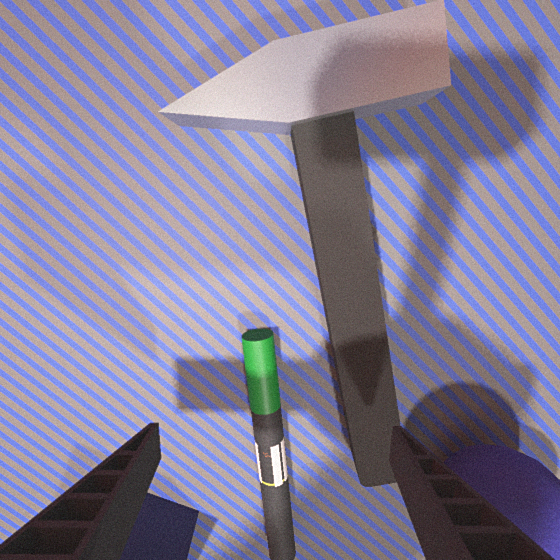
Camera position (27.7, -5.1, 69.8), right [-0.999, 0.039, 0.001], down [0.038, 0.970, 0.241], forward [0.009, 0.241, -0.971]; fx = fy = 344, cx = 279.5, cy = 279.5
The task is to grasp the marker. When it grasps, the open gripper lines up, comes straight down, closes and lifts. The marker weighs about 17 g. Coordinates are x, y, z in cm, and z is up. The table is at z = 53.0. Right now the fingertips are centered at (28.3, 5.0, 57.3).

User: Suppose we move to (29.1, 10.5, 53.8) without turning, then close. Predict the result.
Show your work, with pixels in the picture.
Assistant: Open fingertips: (177, 480) and (352, 483)
Their height above the table: 0.8 cm
Way in: clear.
The fingers overlap it by 0.8 cm from their tips.
Width at the pads: 1.6 cm
Once gripped, the pads press on it head-on.
Weight: about 17 g
Center of mass: (271, 452), 2.0 cm horizontally from the middle of where it's gripped
The pads can hold that.
Answer: It's held firmly, and lifts cleanly.

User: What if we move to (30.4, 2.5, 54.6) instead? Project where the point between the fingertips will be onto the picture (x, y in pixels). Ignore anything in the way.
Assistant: (230, 359)
